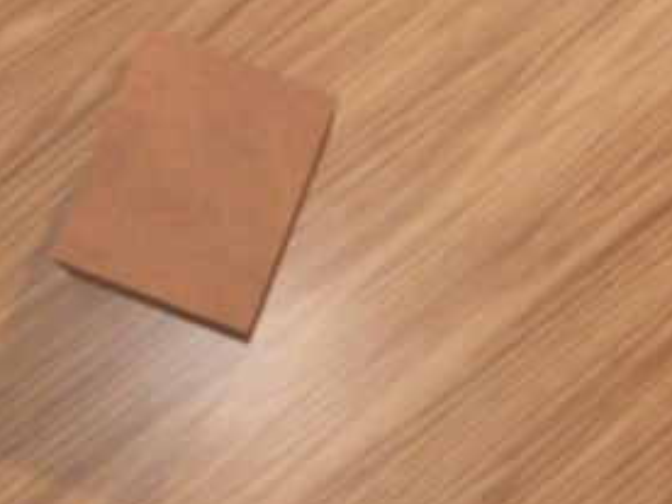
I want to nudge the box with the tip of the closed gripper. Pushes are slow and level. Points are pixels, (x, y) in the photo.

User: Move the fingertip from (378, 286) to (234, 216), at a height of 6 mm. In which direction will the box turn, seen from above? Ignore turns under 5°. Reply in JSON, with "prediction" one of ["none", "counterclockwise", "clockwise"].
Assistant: {"prediction": "none"}
